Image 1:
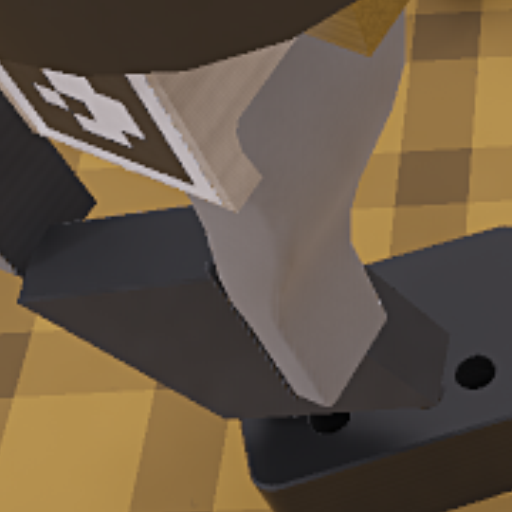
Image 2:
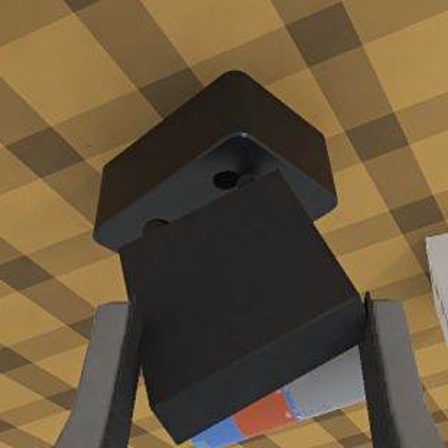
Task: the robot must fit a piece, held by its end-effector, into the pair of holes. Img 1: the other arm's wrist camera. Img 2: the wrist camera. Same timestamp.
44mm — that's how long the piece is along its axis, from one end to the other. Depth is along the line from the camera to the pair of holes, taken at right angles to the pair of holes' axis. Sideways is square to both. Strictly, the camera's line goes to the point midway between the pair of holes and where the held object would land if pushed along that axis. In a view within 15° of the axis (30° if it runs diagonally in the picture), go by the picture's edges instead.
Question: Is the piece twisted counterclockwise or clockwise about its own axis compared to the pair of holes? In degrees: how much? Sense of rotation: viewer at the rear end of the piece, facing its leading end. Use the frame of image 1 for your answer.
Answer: 26° clockwise

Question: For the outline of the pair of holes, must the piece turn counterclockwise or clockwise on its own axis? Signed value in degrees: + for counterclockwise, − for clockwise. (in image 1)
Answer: 26

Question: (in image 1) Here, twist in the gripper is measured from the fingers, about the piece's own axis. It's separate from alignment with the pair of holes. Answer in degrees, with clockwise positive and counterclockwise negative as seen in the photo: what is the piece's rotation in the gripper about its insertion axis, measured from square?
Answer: -20°

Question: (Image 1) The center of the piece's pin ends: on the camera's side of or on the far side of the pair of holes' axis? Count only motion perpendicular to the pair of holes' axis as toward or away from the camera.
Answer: camera's side

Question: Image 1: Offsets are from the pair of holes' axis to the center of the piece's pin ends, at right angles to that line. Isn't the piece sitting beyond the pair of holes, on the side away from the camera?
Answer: No

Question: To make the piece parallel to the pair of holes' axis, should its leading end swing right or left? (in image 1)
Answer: left

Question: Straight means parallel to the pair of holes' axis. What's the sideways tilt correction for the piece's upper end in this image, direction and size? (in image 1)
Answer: Right, 20°
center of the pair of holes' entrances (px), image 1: [402, 393]
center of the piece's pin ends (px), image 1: [365, 398]
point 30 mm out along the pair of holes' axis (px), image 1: [347, 263]
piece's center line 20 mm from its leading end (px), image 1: [274, 337]
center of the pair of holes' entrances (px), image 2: [191, 204]
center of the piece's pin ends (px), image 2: [200, 205]
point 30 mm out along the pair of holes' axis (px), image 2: [189, 336]
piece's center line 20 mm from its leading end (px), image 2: [226, 268]
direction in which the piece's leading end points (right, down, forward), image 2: [-0.35, -0.41, 0.84]
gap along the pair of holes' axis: 4.0 mm
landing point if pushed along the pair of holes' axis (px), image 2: [200, 190]
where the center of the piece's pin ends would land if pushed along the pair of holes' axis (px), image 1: [373, 413]
